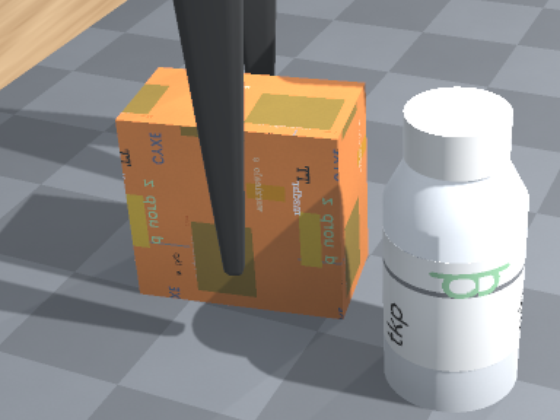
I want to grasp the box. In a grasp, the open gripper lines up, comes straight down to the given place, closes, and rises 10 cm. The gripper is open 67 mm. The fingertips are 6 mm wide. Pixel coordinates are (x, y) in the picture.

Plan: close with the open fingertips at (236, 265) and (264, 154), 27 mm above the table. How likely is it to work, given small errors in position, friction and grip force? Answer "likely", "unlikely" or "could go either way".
likely
